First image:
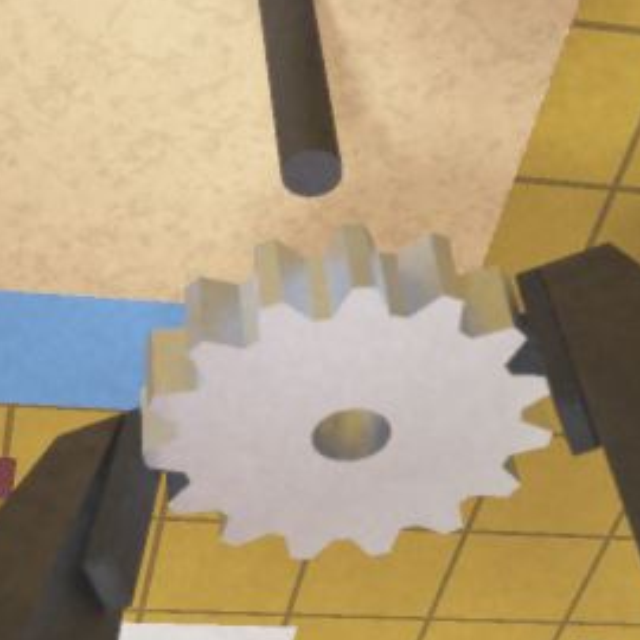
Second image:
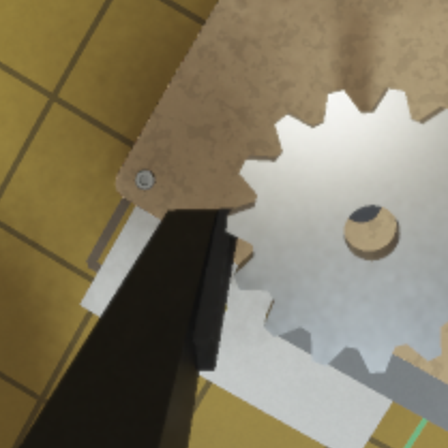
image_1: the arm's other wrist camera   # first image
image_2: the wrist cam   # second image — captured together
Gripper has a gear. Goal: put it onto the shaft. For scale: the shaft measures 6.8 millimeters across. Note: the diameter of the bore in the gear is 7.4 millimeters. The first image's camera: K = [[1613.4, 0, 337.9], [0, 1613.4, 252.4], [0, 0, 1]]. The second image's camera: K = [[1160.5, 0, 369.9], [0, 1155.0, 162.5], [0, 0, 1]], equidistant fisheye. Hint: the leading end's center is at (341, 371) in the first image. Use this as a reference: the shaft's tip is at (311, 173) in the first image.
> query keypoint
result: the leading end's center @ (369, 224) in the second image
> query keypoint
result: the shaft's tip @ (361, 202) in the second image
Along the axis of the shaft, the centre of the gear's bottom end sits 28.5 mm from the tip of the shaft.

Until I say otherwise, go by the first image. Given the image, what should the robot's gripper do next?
It's lined up and straight, so guide it straight on.
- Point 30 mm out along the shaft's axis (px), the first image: (342, 381)
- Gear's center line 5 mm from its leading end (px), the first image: (347, 411)
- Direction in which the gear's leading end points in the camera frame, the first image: [-0.11, -0.69, 0.72]
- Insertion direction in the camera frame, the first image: [-0.11, -0.69, 0.72]
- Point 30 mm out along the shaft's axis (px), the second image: (369, 228)
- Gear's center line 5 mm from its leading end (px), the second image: (371, 229)
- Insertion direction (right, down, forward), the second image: [-0.05, -0.09, 1.00]
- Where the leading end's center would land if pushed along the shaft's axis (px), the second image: (361, 200)
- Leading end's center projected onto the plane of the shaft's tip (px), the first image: (312, 175)
